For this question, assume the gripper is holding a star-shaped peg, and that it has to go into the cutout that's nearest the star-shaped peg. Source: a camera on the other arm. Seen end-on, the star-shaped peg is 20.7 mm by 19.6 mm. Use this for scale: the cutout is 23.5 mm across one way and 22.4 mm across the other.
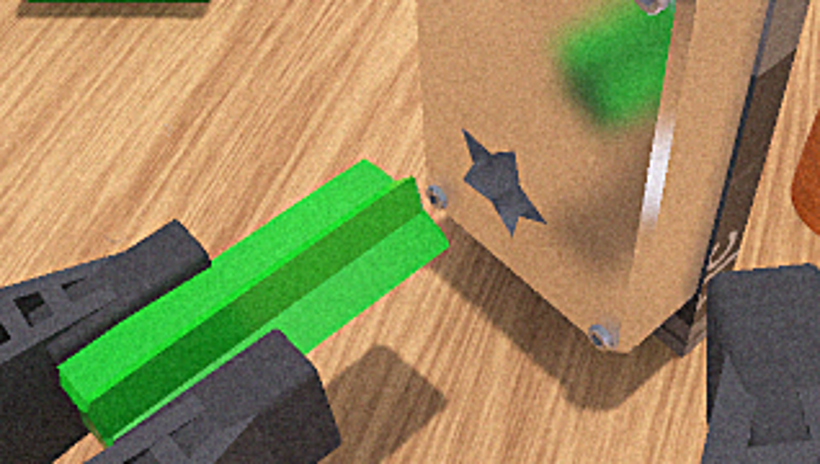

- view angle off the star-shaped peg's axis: 64°

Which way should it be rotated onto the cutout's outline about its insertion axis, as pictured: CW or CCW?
CW
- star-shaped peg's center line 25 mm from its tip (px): (288, 293)
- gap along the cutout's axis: 19.9 mm

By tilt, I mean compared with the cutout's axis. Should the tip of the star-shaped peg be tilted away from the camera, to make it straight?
No
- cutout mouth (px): (498, 184)
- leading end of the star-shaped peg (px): (408, 208)

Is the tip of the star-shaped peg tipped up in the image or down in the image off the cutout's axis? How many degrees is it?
1° up

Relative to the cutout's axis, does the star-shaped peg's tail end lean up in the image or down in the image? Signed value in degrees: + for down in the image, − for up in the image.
1

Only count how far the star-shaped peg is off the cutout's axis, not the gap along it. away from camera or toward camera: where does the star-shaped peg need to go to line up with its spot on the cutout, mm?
away from camera, 7.9 mm

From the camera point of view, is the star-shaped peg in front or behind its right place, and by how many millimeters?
In front, 7.9 mm
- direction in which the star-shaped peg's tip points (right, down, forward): [0.65, -0.50, 0.56]
